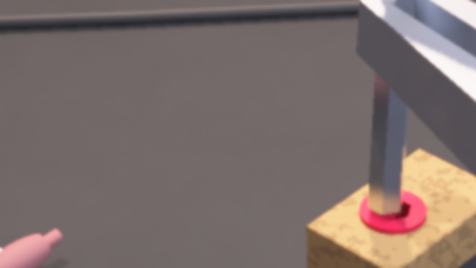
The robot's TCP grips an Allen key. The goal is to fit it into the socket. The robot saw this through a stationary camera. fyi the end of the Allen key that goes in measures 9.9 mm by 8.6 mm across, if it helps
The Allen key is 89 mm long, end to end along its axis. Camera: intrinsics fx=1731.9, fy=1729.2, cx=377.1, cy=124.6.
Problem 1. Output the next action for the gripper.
Tilt the Allen key's tail end 2 degrees nearer to the camera, pivoting on its tip. Move the Allen key 2 mm to the right and 1 mm further from the camera. Then guide it straight in.
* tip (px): [384, 206]
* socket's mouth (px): [393, 209]
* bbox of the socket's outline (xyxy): [374, 197, 411, 220]
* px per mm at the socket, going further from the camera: 2.3
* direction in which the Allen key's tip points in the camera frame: [-0.05, 0.84, 0.54]
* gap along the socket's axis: 2 mm
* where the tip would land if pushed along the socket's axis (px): [384, 211]
